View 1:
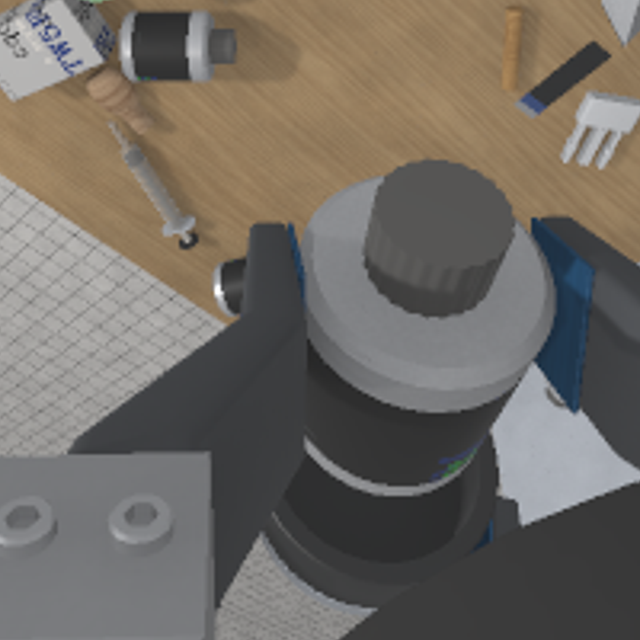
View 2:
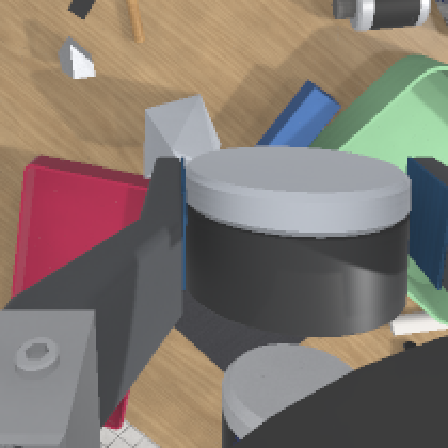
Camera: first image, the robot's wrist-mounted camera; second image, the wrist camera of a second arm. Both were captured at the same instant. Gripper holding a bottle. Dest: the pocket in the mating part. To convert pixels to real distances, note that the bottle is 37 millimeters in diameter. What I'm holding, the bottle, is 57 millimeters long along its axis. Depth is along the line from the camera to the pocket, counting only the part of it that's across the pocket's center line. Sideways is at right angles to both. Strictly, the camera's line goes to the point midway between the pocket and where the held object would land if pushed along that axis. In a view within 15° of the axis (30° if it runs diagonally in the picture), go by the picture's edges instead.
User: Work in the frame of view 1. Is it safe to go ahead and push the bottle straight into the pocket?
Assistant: Yes. It's lined up and straight, so push it straight in.

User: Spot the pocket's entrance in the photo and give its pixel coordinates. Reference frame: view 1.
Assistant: [374, 447]

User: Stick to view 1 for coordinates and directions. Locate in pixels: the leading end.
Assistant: [381, 396]

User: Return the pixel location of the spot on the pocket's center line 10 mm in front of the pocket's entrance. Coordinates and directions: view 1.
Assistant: [381, 428]

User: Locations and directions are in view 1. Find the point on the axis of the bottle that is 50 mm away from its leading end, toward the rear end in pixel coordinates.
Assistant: [434, 240]

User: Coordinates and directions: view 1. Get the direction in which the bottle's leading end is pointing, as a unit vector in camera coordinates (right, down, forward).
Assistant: [0.00, 0.68, 0.73]

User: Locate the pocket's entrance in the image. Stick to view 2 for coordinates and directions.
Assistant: [289, 278]

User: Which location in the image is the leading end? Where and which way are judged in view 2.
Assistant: [297, 382]

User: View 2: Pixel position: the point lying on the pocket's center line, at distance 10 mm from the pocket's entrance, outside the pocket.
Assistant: [288, 317]

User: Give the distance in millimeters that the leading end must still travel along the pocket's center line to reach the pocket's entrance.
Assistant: 26.0 mm

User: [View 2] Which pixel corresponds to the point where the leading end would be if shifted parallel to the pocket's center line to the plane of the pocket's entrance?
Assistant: [299, 280]

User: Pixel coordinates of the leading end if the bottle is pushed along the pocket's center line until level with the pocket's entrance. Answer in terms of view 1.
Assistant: [363, 449]

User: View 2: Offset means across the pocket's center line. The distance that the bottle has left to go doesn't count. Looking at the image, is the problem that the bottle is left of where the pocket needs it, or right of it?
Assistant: It's right of it.

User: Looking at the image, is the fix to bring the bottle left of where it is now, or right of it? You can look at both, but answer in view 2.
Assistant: The fix is to bring it left.
